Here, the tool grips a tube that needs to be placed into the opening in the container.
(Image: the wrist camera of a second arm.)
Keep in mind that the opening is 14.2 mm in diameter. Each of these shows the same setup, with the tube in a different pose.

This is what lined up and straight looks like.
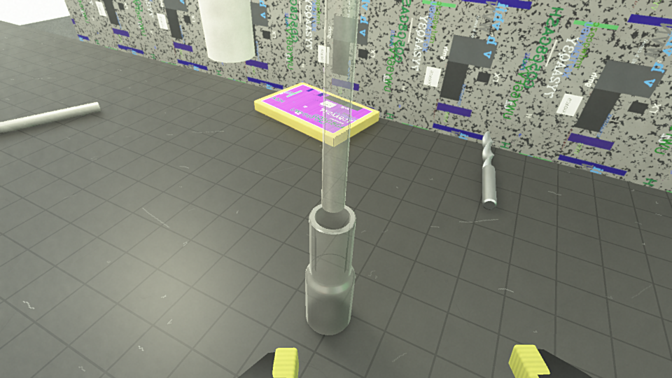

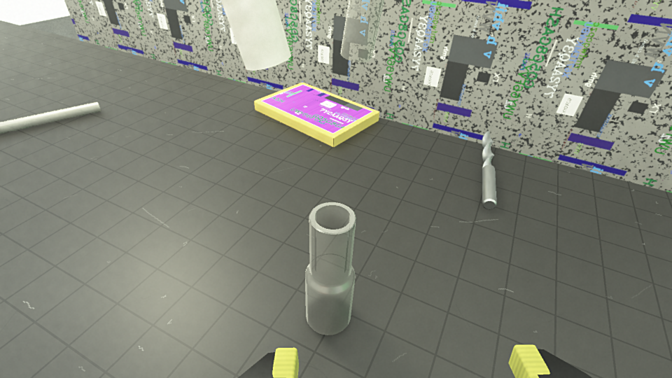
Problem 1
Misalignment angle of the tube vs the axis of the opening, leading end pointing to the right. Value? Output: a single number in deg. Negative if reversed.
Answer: -6

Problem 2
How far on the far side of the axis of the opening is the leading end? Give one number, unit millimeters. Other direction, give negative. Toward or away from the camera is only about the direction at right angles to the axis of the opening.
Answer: 0

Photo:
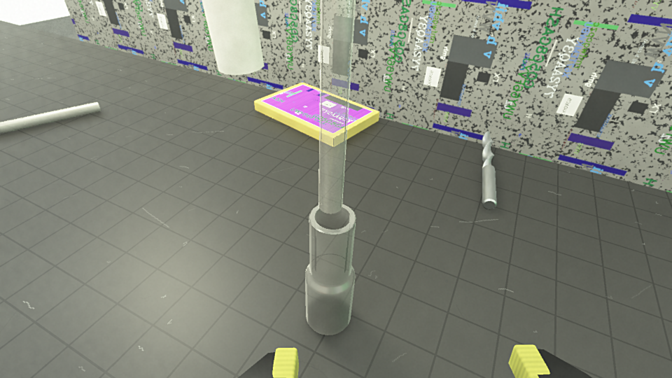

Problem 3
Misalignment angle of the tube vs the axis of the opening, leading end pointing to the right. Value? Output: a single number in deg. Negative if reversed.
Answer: 0

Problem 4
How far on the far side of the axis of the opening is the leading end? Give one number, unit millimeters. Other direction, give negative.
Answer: -1

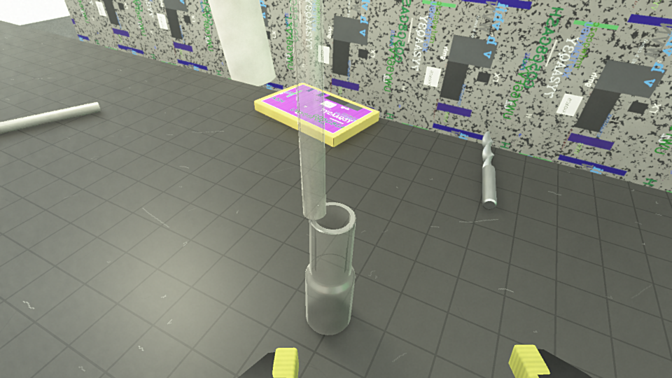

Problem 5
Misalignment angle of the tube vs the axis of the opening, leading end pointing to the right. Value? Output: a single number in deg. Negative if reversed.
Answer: 2

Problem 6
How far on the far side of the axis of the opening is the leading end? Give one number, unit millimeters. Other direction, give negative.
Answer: 2

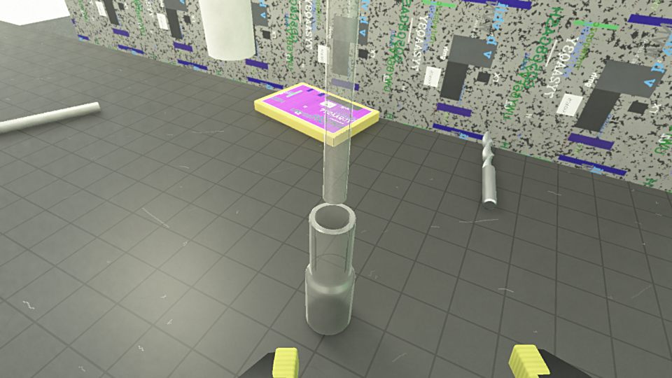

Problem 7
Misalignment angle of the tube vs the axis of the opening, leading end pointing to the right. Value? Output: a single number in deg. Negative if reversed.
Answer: 0

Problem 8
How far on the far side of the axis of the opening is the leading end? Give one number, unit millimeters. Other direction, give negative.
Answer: 2

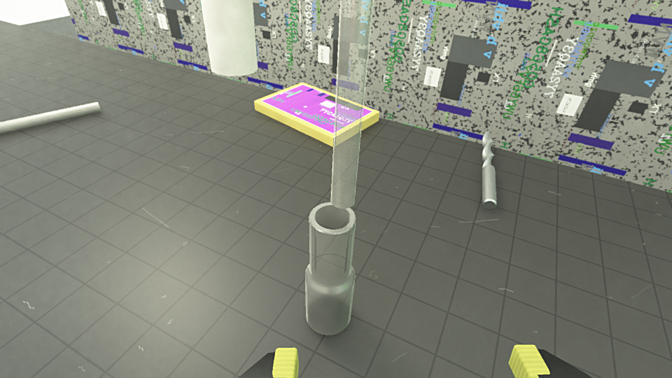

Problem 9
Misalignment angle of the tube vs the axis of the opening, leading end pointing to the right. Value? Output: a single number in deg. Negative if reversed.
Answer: 0

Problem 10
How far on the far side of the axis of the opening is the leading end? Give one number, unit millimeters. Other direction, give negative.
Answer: 0

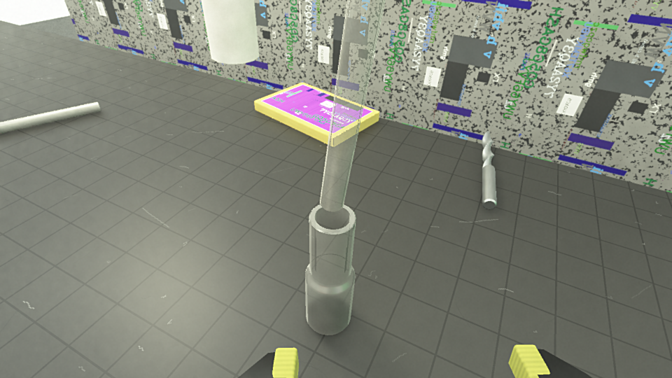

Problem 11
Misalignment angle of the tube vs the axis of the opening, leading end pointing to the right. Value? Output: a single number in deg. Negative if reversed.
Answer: -5

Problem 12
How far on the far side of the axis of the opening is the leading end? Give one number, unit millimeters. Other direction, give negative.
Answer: -2

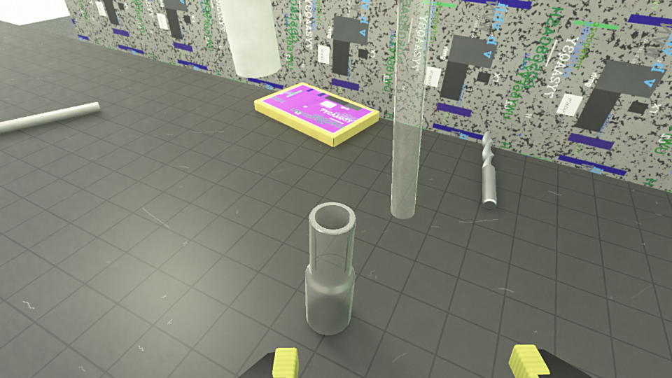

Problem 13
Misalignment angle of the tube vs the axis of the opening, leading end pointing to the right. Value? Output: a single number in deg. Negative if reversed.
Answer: 6
